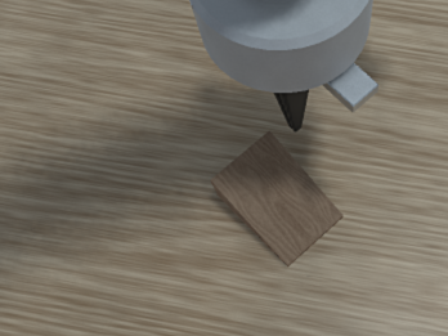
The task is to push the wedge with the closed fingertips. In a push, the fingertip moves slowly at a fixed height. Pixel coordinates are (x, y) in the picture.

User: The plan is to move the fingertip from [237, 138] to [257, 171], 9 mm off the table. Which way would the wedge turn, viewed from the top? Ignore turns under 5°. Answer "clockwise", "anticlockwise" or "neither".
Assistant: neither
